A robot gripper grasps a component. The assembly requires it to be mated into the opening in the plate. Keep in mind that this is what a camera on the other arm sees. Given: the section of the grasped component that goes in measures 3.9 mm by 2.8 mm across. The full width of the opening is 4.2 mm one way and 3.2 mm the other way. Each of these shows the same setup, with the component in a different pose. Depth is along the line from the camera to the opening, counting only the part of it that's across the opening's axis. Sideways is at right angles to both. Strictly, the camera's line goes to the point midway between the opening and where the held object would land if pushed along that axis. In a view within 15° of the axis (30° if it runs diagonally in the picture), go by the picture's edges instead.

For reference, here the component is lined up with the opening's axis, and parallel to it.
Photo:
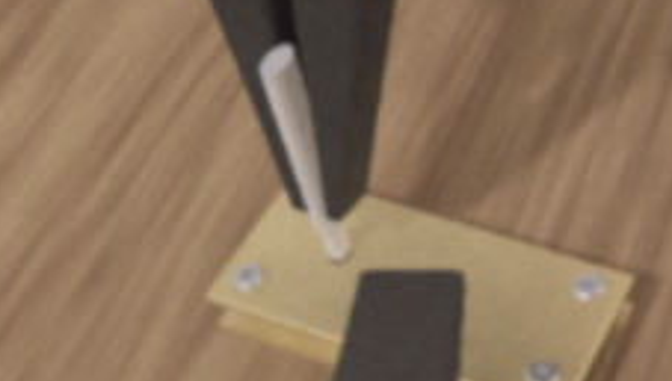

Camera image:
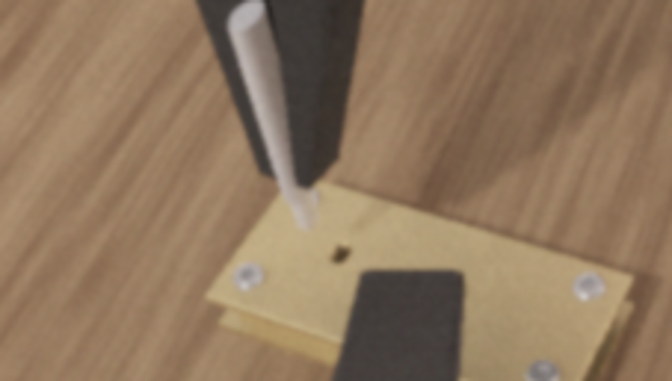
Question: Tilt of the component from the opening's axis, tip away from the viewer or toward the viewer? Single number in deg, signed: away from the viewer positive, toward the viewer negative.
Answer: 1.5
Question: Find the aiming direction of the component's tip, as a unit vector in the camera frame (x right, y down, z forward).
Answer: [0.01, 0.53, 0.85]
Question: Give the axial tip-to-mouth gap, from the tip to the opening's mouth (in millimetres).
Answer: 10.3 mm

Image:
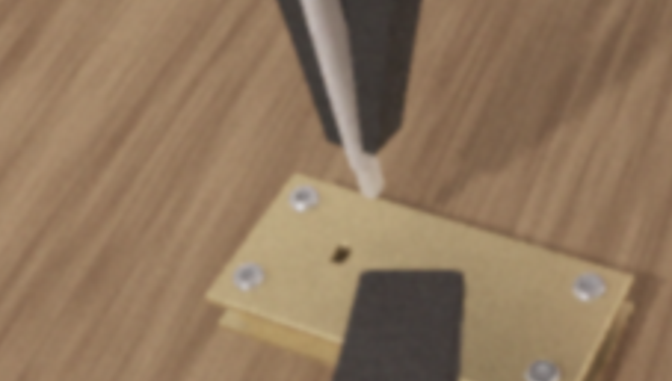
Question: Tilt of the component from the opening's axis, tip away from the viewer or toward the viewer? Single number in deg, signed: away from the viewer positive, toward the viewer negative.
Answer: 0.0
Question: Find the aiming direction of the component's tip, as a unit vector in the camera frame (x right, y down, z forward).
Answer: [0.05, 0.54, 0.84]
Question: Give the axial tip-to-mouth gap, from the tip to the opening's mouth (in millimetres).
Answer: 6.6 mm
